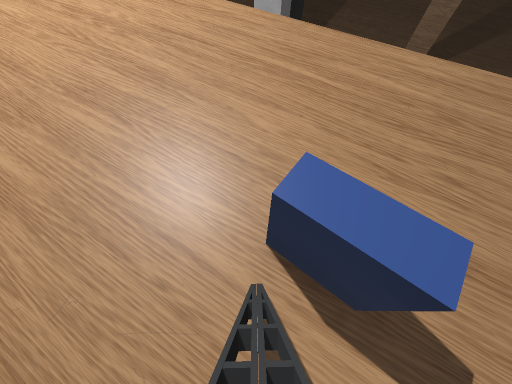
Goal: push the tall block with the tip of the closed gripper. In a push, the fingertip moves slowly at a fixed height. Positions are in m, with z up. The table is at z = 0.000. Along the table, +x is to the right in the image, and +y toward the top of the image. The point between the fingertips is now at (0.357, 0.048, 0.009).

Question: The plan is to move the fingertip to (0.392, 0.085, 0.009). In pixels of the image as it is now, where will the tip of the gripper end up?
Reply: (306, 232)

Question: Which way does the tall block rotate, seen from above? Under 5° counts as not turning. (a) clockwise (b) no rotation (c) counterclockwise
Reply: a
